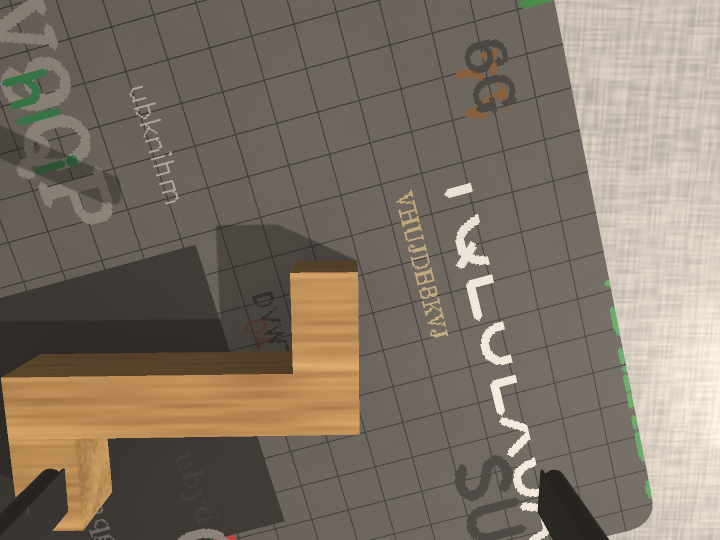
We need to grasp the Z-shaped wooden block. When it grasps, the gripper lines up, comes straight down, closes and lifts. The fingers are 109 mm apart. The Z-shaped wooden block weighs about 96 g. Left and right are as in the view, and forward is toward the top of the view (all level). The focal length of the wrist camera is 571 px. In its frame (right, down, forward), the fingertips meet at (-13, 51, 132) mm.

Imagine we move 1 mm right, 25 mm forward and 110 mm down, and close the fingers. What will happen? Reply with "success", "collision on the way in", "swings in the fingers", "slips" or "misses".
success
